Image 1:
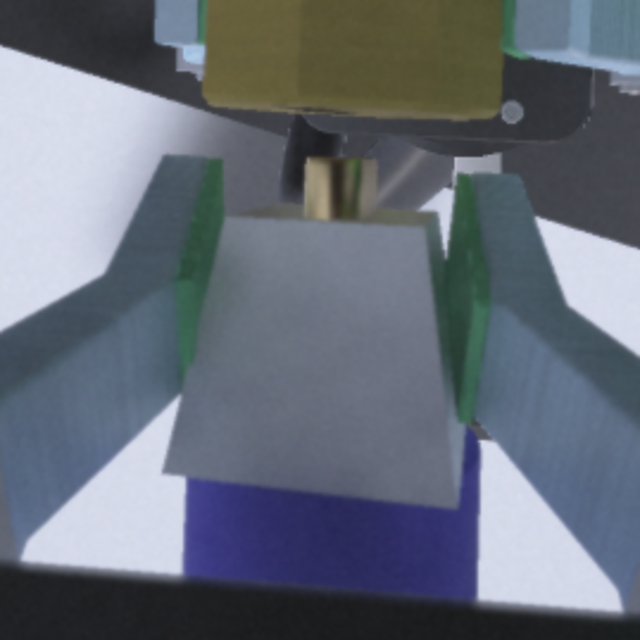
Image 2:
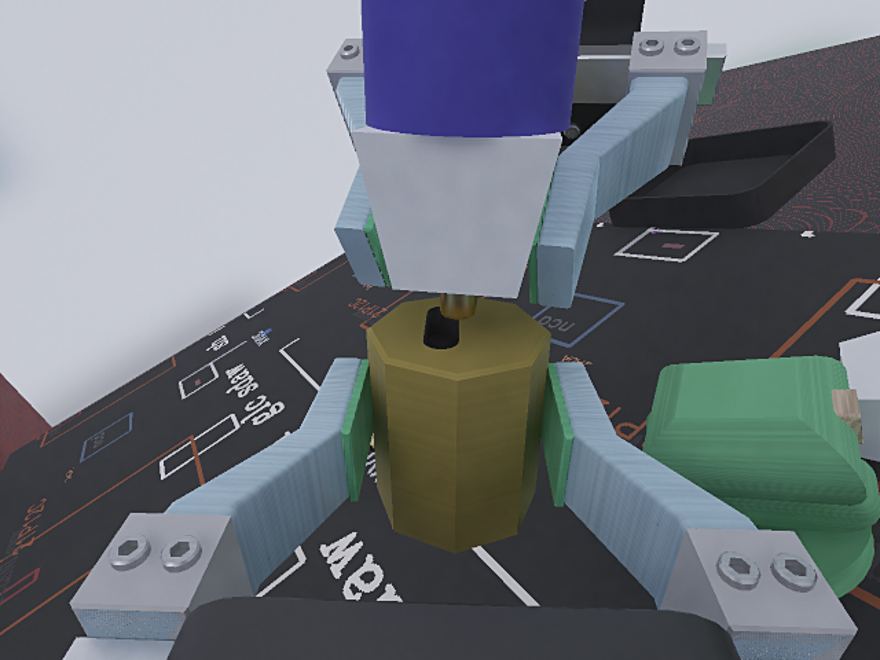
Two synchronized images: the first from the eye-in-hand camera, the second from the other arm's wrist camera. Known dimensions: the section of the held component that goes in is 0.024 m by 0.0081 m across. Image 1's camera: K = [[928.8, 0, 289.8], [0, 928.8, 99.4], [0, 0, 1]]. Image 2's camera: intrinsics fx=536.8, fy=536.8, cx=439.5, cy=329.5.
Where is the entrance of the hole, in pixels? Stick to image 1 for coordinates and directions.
(317, 110)
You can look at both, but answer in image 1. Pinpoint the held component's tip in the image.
(344, 157)
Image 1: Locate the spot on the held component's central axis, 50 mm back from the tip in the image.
(332, 504)
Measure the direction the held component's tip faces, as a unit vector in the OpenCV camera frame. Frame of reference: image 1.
[0.04, -1.00, 0.05]
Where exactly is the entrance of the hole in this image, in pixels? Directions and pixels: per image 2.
(442, 325)
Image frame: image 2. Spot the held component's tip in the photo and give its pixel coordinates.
(461, 299)
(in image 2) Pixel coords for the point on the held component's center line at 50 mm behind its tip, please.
(469, 70)
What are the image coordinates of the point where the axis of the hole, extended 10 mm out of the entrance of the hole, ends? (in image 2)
(442, 288)
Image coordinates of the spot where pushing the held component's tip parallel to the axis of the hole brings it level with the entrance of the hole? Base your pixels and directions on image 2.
(461, 325)
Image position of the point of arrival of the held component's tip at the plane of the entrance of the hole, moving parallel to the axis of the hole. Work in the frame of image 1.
(346, 111)
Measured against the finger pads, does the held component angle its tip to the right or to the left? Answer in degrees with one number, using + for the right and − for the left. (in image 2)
-1
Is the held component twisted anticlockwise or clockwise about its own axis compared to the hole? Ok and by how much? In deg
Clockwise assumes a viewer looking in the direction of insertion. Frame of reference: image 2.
Clockwise, 7 deg
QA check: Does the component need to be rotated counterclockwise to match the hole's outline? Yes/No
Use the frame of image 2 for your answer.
Yes
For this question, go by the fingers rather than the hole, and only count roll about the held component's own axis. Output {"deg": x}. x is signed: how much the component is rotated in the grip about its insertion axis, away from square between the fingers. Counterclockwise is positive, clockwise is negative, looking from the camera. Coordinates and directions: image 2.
{"deg": 9}
